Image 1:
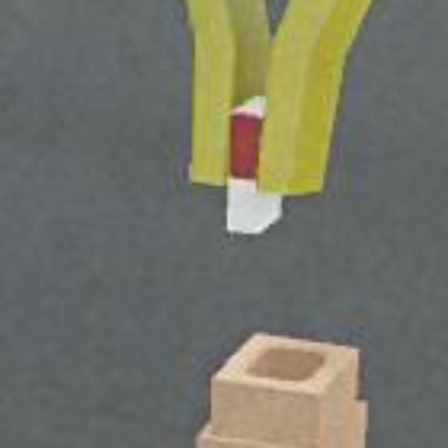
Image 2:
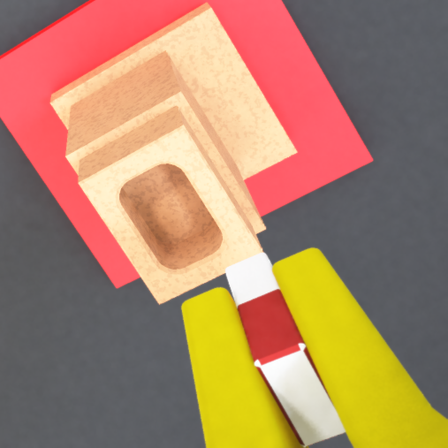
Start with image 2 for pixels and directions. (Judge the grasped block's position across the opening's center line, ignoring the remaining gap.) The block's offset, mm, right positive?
10.9 mm
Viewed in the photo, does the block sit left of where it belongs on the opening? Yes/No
No
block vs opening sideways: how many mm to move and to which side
10.9 mm, left
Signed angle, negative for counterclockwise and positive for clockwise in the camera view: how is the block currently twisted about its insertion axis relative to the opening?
3°
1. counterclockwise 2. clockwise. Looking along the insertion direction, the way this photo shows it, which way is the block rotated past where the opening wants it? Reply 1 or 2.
2
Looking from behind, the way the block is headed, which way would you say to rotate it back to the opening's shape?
Counterclockwise.
